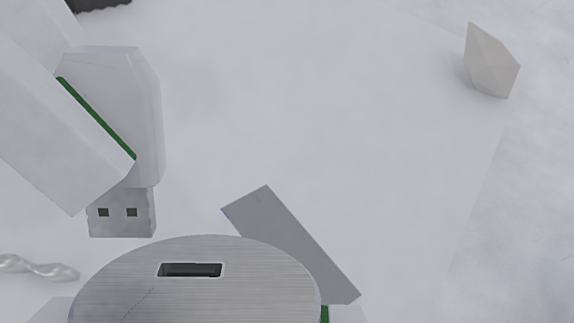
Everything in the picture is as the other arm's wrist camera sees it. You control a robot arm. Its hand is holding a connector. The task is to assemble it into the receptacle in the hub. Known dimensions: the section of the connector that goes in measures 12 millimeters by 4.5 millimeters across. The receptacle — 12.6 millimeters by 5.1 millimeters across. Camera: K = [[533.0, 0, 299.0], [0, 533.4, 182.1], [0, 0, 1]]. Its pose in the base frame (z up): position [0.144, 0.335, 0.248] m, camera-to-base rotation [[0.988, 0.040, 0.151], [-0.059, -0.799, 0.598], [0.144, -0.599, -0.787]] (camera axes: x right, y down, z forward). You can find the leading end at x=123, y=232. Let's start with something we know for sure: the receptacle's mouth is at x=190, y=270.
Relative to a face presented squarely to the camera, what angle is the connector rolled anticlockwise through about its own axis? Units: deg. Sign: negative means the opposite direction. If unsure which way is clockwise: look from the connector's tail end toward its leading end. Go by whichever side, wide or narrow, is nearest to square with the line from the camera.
-17
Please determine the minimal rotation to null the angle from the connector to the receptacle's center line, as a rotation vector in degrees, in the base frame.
[0, 0, 0]
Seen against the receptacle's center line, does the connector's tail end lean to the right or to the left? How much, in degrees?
0 degrees
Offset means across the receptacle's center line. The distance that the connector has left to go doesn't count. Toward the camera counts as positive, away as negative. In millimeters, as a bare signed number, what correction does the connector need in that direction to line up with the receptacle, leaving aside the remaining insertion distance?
4.0
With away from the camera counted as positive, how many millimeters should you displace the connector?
-4.0 mm
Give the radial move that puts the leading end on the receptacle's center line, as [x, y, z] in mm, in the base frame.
[12.5, -1.3, 1.7]
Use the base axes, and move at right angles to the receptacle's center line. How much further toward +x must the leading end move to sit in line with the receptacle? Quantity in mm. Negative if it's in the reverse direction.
+12.5
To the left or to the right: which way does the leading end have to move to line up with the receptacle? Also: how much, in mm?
right, 12.1 mm
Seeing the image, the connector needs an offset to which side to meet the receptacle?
The right
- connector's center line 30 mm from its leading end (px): x=105, y=82
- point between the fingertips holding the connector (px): x=120, y=165
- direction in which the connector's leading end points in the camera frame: [-0.03, 0.91, 0.41]
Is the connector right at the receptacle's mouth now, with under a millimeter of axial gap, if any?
no
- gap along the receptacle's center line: 8.0 mm
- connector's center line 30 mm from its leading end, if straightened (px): x=105, y=82
